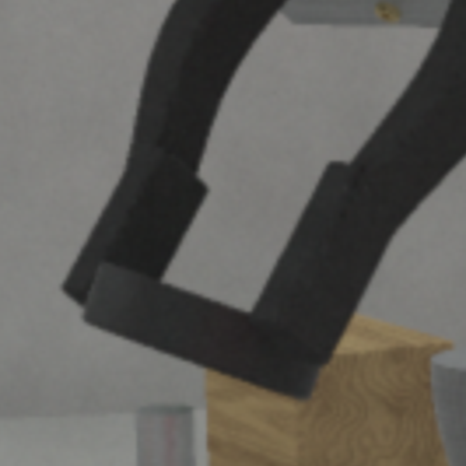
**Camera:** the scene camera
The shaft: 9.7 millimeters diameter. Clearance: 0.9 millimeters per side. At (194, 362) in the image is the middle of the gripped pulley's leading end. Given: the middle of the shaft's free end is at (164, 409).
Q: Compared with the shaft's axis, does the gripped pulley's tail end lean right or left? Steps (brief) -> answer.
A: Leading end at (194, 362)
10 mm back along its center line: (214, 304)
If it were straight, that would be at (191, 301)
The difference has a component of 22.4 px right
At about 6.1 px/mm, that's 22.4 / 6.1 = 3.7 mm
Its tail end leans asin(3.7 / 10) = 22° that way, so its leading end points left
Answer: right
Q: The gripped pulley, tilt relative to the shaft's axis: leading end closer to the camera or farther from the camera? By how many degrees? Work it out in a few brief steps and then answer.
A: If it were straight, the gripped pulley would be seen about 80° from end-on
It's seen about 89° from end-on
Its tail end leans 89 - 80 = 9° farther from the camera, so its leading end points closer to the camera
Answer: closer, 9°
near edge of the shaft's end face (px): (164, 415)
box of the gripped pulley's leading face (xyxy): [79, 321, 308, 403]
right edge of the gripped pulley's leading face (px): (308, 403)
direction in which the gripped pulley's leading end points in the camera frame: [-0.34, 0.94, -0.04]
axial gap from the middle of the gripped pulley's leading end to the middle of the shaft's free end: 8.1 mm
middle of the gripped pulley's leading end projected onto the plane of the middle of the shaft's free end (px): (195, 410)
